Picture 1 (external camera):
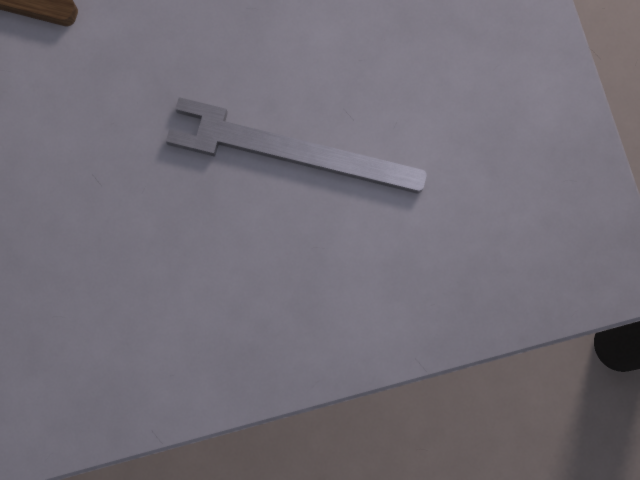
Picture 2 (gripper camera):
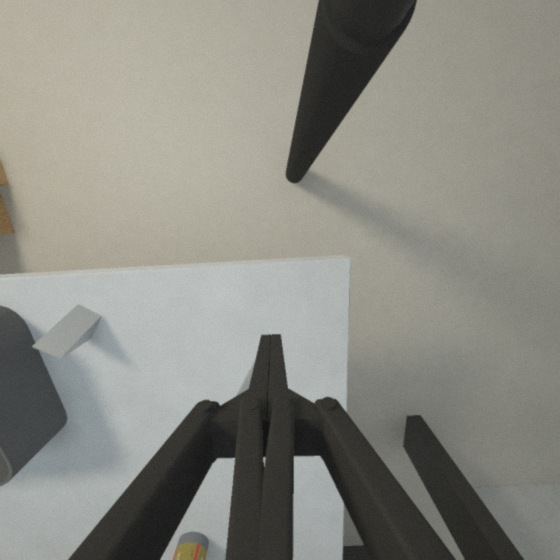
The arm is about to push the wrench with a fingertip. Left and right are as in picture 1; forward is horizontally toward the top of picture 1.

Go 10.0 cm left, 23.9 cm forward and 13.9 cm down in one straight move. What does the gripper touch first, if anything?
Nothing
